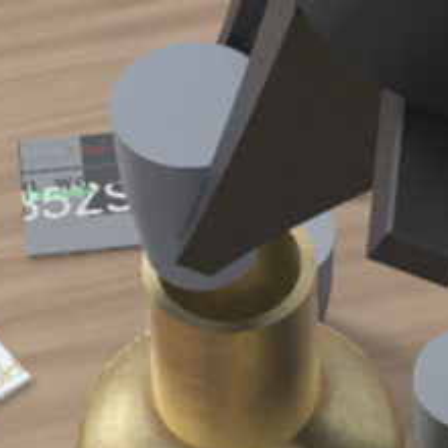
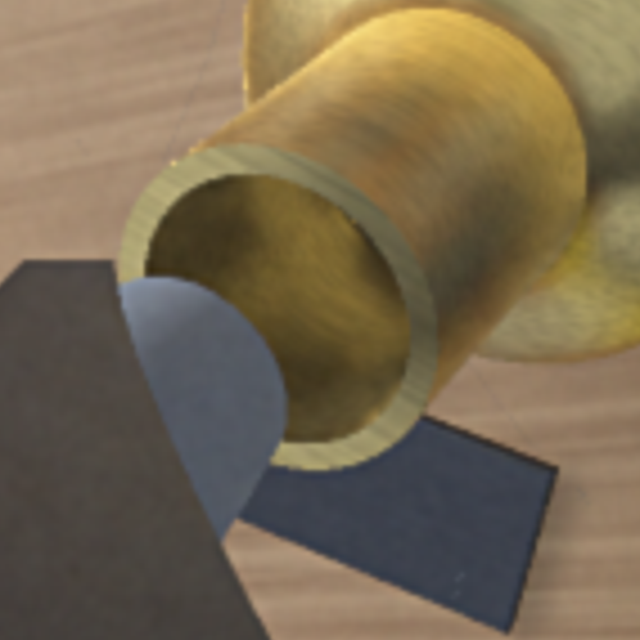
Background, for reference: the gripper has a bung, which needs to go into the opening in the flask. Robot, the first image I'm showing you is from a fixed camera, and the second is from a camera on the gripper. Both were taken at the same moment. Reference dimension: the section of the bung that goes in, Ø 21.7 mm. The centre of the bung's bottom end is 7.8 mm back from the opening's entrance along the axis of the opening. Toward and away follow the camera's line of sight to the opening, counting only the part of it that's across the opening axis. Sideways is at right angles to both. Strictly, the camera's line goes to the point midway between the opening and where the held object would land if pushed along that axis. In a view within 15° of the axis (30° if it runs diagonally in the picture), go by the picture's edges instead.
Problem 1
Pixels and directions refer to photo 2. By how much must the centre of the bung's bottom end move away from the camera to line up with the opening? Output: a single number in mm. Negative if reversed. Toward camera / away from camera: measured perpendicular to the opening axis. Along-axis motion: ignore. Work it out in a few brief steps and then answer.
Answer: Photo 2: leading end at [182, 384], opening at [273, 313]
Photo 1: leading end at [201, 244], opening at [229, 263]
Let g be the gap along the axis, d the offset away from photo 2's camera, and s the offset downward in photo 2
s ≈ -0.7 mm
In photo 2 it looks 8.3 mm out along the axis: 0.61 g + 0.79 d = 8.3
In photo 1 it looks 3.0 mm out along the axis: 0.62 g - 0.51 d - 0.6 s = 3.0
Solving: g = 7.8 mm, d = 4.5 mm
Answer: -4.5
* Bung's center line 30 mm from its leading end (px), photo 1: [191, 109]
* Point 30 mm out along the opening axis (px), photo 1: [221, 133]
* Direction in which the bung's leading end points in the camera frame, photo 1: [0.01, 0.53, 0.85]
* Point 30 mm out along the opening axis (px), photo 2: [57, 513]
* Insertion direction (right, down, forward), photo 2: [0.44, -0.50, 0.74]
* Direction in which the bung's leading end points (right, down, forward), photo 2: [0.44, -0.50, 0.74]
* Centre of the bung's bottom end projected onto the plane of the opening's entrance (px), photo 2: [232, 338]
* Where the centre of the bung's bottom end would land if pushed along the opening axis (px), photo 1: [204, 276]
